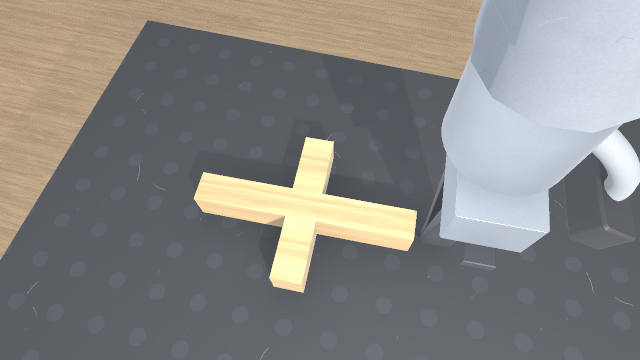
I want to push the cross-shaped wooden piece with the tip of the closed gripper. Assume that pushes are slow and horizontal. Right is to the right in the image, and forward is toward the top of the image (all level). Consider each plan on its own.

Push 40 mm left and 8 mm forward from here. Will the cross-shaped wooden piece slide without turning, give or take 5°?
Yes.

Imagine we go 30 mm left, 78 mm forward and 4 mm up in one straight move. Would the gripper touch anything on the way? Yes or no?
Yes

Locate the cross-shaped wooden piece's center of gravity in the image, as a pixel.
[304, 211]

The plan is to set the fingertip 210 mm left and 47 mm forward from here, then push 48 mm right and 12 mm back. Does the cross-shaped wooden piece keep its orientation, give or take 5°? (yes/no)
yes

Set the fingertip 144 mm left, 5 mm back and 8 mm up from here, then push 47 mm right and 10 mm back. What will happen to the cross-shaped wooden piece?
It slides, and turns counterclockwise by about 25° (seen from above).

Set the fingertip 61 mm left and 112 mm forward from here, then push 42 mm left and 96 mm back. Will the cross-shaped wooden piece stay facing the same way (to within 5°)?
Yes

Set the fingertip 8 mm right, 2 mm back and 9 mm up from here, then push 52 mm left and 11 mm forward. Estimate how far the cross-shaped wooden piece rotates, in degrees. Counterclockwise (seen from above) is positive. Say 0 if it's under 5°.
0

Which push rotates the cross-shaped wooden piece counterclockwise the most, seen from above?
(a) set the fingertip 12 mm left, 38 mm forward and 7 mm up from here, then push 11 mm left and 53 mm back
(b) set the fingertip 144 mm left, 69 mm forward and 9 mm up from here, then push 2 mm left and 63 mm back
(b)

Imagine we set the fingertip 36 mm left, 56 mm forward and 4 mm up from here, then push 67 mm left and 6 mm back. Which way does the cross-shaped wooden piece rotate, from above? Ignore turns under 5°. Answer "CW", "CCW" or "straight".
CCW

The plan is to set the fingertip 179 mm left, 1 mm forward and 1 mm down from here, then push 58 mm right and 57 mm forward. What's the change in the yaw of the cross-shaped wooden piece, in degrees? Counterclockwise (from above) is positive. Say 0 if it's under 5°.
-37
